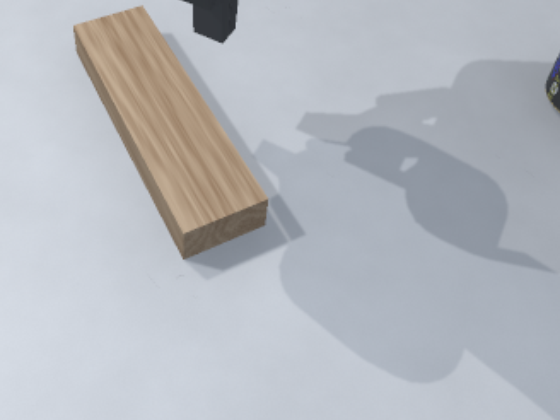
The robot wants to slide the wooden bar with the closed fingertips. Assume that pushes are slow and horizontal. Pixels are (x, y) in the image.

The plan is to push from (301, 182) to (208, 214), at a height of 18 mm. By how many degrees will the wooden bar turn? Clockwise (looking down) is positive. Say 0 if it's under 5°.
21
